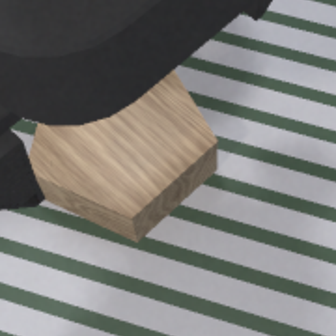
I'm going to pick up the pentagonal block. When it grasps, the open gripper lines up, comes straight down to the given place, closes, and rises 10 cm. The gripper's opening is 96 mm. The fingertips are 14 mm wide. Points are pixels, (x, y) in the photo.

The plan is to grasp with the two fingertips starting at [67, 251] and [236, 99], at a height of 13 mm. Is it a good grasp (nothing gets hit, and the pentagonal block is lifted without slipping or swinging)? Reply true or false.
true
